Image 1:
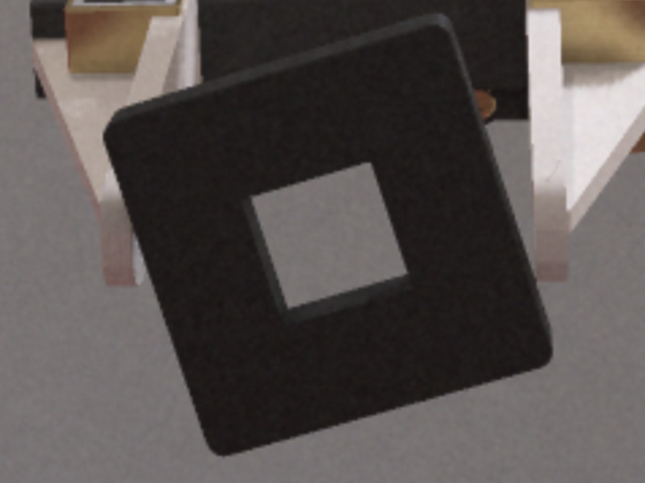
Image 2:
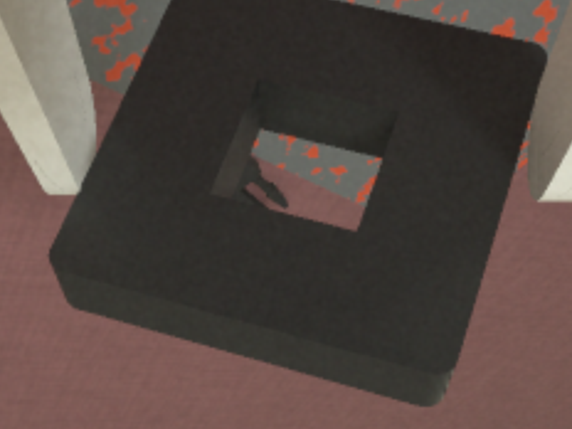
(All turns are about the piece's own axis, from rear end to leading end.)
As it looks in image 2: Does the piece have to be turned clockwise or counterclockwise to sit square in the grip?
counterclockwise
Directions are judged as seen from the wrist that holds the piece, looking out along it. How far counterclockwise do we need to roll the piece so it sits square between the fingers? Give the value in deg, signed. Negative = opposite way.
16
